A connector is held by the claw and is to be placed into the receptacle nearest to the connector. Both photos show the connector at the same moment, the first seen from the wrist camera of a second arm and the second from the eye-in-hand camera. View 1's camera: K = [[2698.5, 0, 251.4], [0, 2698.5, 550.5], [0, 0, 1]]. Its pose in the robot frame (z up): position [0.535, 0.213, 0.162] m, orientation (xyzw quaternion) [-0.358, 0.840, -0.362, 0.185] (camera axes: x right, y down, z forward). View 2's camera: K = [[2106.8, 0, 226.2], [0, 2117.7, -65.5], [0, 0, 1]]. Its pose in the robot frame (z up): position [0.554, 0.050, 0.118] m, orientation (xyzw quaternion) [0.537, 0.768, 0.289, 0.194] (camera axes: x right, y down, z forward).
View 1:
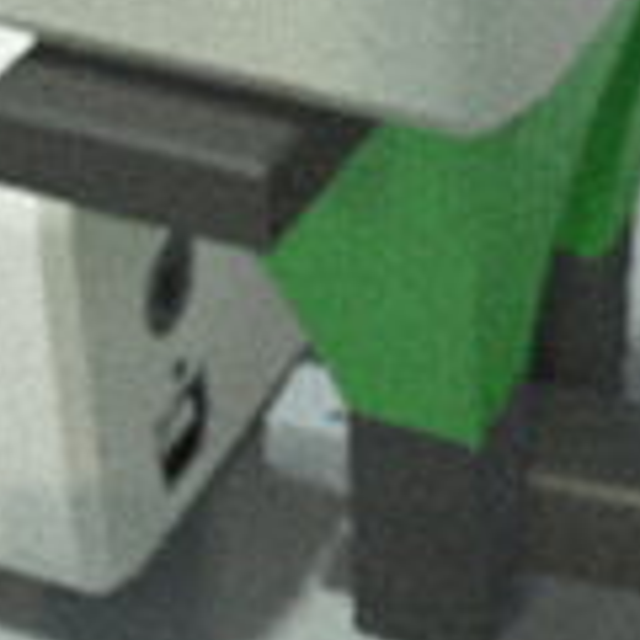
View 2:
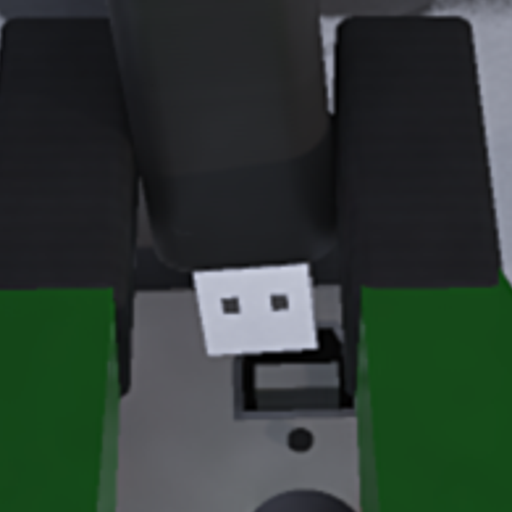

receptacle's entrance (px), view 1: [182, 431]
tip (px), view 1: [283, 425]
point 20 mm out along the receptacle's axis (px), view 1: [397, 489]
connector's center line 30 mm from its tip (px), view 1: [627, 495]
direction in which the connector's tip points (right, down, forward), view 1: [-0.93, -0.20, 0.30]
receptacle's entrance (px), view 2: [296, 369]
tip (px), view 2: [262, 314]
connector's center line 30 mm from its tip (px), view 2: [219, 22]
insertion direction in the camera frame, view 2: [0.03, 0.76, 0.65]
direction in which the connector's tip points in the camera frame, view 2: [0.10, 0.75, 0.65]
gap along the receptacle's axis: 8.3 mm
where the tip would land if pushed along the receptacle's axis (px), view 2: [263, 383]
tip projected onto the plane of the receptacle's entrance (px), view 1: [195, 401]

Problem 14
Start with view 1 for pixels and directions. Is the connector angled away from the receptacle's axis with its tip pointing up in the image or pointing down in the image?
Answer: down

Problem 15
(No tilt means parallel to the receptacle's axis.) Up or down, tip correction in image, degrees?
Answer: Up 3.2°

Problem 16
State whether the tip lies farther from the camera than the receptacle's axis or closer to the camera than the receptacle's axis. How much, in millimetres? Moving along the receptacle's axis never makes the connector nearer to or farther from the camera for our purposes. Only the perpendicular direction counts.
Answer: farther, 1.1 mm

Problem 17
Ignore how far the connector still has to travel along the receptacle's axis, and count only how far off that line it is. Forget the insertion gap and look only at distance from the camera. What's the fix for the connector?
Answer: Move it toward the camera.

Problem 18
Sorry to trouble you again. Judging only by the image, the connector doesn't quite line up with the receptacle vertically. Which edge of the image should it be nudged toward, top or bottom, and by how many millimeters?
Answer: Bottom, 2.7 mm

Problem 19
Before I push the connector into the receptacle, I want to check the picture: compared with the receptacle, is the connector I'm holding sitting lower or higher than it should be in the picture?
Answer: higher

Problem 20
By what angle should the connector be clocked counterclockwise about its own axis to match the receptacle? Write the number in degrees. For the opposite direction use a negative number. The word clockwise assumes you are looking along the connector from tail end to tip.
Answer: 0.8

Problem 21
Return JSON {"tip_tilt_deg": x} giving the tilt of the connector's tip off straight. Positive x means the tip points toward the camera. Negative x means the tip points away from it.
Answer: {"tip_tilt_deg": 3.2}

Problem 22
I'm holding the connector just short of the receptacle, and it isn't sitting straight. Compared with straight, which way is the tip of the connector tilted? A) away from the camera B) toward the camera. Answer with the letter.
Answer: B

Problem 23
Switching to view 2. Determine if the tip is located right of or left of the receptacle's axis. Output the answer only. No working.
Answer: left

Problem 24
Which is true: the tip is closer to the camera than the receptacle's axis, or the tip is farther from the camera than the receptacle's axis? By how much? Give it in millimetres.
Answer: closer, 1.3 mm

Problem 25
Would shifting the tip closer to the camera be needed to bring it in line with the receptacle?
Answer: no
